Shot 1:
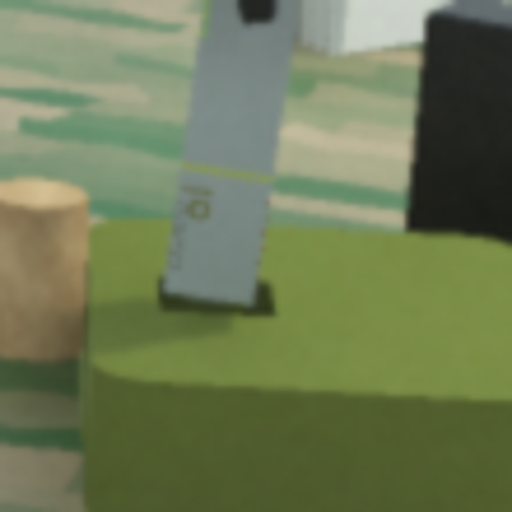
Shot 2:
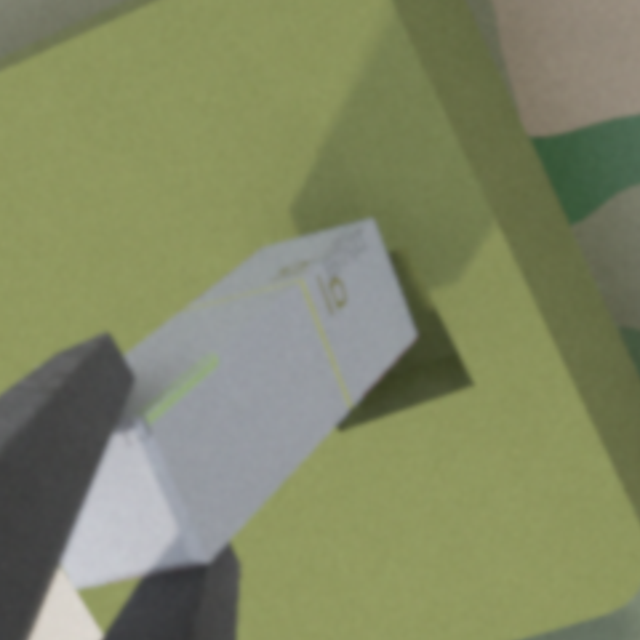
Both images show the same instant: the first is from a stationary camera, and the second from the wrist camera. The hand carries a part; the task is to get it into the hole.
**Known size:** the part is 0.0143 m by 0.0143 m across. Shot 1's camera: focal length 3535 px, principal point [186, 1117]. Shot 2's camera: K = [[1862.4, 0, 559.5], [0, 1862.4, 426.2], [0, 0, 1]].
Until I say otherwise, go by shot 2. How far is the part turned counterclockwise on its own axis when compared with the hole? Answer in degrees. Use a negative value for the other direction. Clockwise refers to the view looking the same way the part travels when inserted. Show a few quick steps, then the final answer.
Across its tip, its midline runs from [322, 238] to [361, 340]
Matched to the hole, that would run from [318, 239] to [365, 339]
So it's rolled about 5° clockwise
=> -5
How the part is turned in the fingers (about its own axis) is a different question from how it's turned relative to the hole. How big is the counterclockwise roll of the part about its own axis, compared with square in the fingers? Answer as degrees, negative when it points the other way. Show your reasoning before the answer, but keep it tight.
Across its tip, its midline runs from [322, 238] to [361, 340]
Square in the fingers, that would run from [318, 239] to [365, 339]
So it's rolled about 5° clockwise
=> -5
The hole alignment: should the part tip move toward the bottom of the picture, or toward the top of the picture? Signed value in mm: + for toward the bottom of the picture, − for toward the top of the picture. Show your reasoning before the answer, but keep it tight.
Tip at [342, 289], hole at [371, 341]
Gap along the axis ≈ 3.8 mm
Pushed straight in, it lands at [351, 277]
Its miss has a component of 63.8 px toward the top of the picture
Scale that way ≈ 7.99 px/mm
Offset = 63.8 / 7.99 = 8.0 mm
=> 8.0
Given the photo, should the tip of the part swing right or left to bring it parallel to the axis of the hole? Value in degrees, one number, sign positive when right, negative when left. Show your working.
Tip at [342, 289]
50 mm back along its center line: [135, 479]
If it were straight, that would be at [184, 501]
The difference has a component of 48.9 px left
At about 10.68 px/mm, that's 48.9 / 10.68 = 4.6 mm
Its back end leans asin(4.6 / 50) = 5° that way, so its tip points right
=> -5
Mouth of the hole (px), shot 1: [216, 296]
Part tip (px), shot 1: [210, 287]
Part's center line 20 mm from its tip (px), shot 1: [228, 165]
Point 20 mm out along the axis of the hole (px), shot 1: [225, 172]
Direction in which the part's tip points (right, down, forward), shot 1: [-0.14, 0.82, 0.55]
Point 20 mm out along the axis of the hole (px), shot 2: [321, 417]
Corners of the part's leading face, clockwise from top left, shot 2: [274, 250], [371, 225], [410, 328], [314, 351]
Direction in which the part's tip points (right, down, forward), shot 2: [0.27, -0.40, 0.88]
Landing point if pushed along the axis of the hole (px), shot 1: [208, 311]
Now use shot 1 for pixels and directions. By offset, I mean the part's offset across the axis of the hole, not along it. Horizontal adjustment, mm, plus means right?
1.1 mm
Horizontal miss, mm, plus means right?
-1.1 mm
